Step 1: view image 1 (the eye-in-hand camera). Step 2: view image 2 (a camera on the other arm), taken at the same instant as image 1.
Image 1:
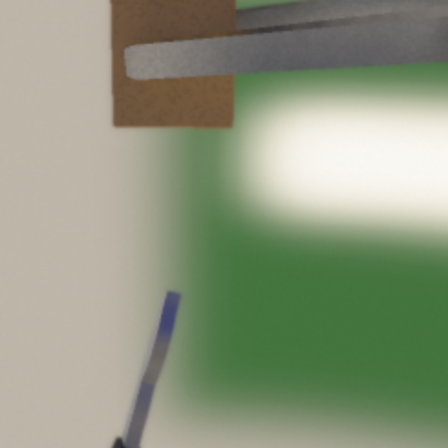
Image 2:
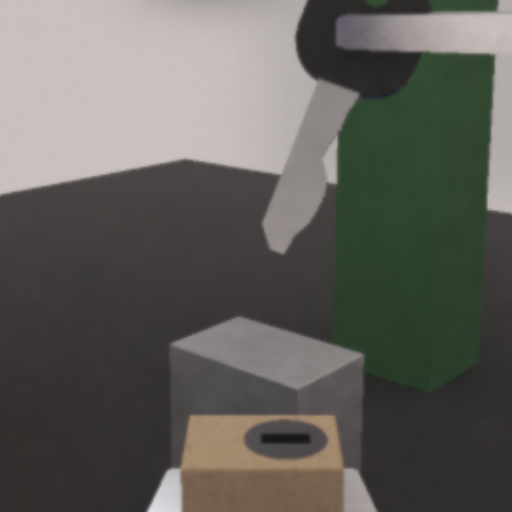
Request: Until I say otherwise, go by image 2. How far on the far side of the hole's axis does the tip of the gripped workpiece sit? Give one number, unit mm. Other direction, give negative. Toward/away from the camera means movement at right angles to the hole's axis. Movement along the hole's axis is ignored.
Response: 0
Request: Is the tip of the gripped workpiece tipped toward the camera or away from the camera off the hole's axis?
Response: Toward
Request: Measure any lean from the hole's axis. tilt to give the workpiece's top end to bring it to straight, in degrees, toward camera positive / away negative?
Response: +16°
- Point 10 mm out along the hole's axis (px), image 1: (173, 179)
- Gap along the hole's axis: 30 mm
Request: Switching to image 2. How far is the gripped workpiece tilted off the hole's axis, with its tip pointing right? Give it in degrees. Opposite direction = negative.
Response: -21
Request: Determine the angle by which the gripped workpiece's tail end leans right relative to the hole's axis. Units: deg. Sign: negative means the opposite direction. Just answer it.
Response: 21
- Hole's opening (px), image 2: (285, 438)
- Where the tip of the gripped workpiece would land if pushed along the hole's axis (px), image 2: (276, 439)
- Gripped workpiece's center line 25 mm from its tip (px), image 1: (131, 439)
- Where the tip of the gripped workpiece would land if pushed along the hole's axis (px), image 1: (174, 114)
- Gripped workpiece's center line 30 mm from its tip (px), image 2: (350, 62)
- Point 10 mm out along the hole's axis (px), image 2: (286, 377)
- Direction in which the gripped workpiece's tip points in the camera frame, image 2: [-0.36, 0.93, -0.06]
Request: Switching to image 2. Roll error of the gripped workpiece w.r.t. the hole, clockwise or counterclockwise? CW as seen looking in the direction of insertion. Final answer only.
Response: Clockwise
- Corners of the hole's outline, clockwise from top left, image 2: (260, 433), (310, 433), (311, 443), (260, 443)
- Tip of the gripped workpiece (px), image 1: (174, 291)
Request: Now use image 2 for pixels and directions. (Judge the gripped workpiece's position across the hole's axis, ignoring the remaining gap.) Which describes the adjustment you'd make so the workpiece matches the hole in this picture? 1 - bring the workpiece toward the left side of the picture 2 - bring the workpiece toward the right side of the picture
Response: 2
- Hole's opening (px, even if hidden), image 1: (173, 116)
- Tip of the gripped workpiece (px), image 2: (277, 251)
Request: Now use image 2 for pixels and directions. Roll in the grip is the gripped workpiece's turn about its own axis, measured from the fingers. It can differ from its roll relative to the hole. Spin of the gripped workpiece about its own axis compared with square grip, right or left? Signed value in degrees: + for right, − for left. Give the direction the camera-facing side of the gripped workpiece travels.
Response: -3
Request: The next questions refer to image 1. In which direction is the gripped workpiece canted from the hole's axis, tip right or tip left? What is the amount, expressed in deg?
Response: Right, 16°
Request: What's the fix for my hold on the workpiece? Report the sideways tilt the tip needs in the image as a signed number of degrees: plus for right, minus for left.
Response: -16°
